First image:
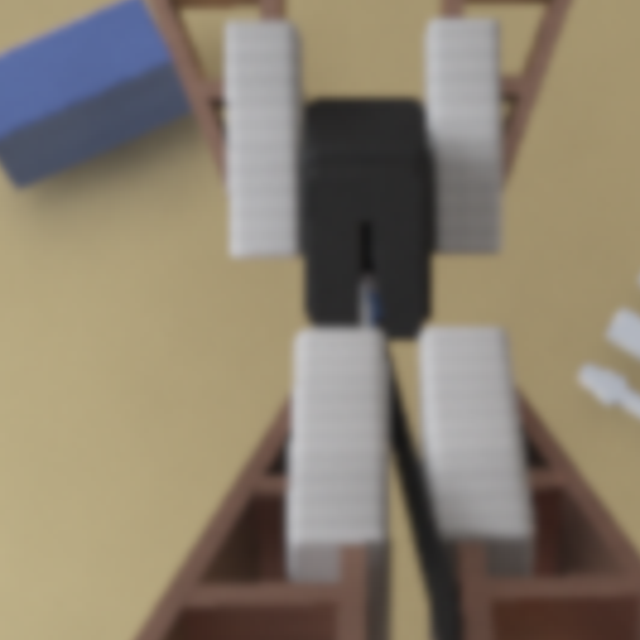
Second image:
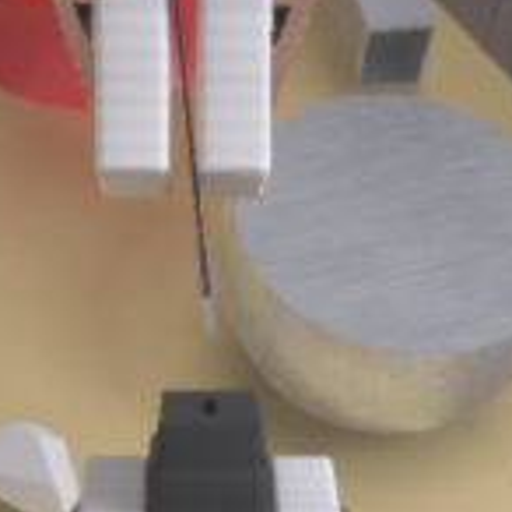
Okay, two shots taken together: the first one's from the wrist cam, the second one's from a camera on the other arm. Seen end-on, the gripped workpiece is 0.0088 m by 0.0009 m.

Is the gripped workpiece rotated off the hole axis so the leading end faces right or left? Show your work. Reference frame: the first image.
Leading end at [367, 312]
50 mm back along its center line: [443, 608]
If it were straight, that would be at [370, 604]
The difference has a component of 73.5 px right
At about 13.26 px/mm, that's 73.5 / 13.26 = 5.5 mm
Its back end leans asin(5.5 / 50) = 6° that way, so its leading end points left
So: left
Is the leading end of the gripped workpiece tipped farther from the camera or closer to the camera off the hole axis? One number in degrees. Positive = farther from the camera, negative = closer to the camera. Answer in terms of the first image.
-1
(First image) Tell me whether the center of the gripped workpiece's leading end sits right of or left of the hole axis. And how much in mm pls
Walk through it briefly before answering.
Leading end at [367, 312], hole at [367, 261]
Gap along the axis ≈ 9.3 mm
Pushed straight in, it lands at [367, 275]
Its miss has a component of 0.5 px left
Scale that way ≈ 9.13 px/mm
Offset = 0.5 / 9.13 = 0.1 mm
So: 0.1 mm left
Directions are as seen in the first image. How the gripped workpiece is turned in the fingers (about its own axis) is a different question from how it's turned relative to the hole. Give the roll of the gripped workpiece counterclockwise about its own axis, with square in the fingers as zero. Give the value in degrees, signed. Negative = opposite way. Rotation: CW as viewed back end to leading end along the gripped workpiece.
0
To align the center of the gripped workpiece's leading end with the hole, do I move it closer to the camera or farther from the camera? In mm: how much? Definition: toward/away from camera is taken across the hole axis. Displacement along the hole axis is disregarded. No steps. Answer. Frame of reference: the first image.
1.6 mm closer
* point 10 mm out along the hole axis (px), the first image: [368, 301]
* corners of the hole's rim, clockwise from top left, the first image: [360, 222], [373, 222], [374, 299], [362, 300]
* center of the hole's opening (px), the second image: [209, 406]
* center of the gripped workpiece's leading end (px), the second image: [210, 328]
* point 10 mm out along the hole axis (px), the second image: [209, 323]
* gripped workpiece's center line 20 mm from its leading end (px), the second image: [192, 155]
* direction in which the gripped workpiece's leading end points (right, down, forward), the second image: [0.10, 0.96, 0.27]
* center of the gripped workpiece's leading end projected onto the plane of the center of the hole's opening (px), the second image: [209, 403]
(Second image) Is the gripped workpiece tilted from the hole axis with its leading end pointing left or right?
right
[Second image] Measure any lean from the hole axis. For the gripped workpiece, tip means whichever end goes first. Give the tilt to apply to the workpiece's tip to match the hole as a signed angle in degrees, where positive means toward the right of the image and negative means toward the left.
-6°
